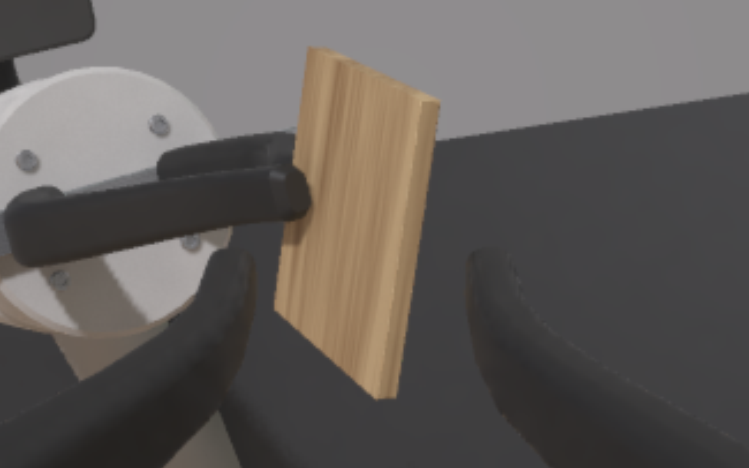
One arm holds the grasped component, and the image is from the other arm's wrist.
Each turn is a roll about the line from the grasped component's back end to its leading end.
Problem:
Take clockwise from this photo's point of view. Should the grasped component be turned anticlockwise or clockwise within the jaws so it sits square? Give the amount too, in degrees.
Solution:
anticlockwise, 16°

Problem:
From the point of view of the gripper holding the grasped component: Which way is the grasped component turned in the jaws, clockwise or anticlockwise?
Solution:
anticlockwise

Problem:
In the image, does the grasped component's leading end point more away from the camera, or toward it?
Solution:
toward

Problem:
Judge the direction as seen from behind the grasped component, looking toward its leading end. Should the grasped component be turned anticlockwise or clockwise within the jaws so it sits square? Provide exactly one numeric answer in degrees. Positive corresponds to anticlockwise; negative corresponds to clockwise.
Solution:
-16

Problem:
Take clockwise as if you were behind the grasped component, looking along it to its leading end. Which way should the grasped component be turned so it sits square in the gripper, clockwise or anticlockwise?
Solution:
clockwise
